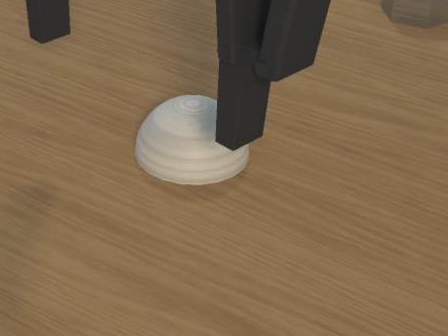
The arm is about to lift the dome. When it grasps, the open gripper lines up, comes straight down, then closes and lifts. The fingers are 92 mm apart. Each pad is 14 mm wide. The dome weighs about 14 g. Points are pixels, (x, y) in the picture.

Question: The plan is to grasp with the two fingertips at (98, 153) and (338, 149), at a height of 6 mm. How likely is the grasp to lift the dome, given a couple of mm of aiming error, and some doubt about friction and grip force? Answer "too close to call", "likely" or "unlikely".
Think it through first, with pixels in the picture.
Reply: Way in: clear.
The fingers overlap it by 17 mm from their tips.
Width at the pads: 42 mm
Once gripped, the pads press on it about 15° from head-on.
Weight: about 14 g
Center of mass: (192, 133), 8 mm horizontally from the middle of where it's gripped
The pads can hold that.
Answer: likely
